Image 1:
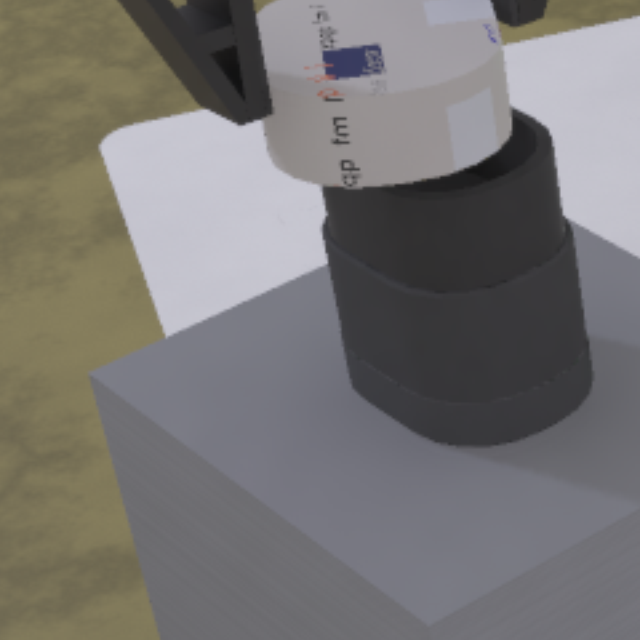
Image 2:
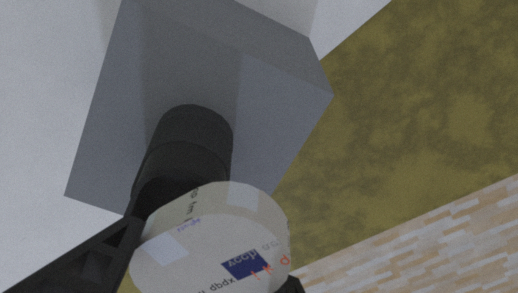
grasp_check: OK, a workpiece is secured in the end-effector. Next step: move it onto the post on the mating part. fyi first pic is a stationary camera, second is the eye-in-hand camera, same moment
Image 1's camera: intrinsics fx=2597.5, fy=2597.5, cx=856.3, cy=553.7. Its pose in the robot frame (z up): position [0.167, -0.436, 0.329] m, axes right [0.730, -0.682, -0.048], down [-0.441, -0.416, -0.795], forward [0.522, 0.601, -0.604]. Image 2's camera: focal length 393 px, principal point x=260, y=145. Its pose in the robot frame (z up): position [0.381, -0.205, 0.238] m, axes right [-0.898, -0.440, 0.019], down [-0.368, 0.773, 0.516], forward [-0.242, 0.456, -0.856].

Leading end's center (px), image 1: x=387, y=120
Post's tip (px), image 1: x=431, y=138
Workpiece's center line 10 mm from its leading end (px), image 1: x=378, y=59
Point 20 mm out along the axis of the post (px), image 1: x=412, y=24
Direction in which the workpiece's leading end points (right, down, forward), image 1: [0.04, 0.84, 0.55]
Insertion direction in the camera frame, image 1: [0.05, 0.80, 0.60]
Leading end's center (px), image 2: x=215, y=235
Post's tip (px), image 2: x=171, y=217
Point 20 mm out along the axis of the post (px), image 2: x=160, y=261
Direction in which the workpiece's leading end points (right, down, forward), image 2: [0.05, -0.53, 0.84]
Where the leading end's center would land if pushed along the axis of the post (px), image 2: x=218, y=210
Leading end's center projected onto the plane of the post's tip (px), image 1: x=399, y=189
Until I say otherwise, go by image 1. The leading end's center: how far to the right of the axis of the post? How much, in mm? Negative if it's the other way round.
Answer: -6
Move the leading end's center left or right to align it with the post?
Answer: Right
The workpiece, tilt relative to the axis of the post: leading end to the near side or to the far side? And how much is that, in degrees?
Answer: 4 deg to the near side
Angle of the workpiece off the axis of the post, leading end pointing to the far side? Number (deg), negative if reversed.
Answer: -4
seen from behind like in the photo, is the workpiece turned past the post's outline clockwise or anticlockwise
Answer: clockwise
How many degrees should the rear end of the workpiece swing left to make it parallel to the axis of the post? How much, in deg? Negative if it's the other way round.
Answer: 1
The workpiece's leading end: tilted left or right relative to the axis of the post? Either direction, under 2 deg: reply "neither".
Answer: neither
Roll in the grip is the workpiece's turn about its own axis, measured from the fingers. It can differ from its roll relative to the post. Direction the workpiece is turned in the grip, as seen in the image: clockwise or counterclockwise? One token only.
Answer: clockwise
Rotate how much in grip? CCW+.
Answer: +30°
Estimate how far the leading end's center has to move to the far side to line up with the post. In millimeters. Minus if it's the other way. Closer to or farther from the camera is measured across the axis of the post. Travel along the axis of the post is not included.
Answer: 15
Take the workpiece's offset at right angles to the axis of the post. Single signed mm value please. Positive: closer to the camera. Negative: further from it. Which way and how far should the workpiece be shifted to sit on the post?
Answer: -15
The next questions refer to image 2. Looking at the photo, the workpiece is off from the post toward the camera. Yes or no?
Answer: Yes
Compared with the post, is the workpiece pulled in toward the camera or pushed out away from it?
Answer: Pulled in
